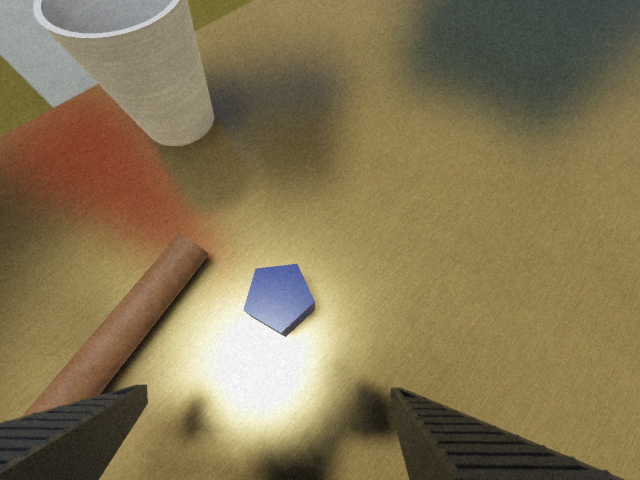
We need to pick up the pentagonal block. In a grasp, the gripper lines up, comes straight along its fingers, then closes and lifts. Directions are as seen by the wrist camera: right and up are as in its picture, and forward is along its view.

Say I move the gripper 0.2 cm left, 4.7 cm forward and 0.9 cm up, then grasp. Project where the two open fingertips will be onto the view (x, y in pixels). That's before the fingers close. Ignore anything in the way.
[196, 329] and [365, 331]

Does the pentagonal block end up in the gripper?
No.

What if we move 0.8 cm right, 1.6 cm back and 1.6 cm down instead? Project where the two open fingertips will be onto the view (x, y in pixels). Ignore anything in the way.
[143, 469] and [428, 472]

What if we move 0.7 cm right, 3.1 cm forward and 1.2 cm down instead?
[200, 384] and [389, 386]

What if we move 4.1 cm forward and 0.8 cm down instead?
[194, 367] and [371, 369]

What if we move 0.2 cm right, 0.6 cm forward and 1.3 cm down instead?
[160, 420] and [390, 422]

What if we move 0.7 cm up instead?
[147, 374] and [390, 377]

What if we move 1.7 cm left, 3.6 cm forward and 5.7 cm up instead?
[156, 240] and [339, 243]
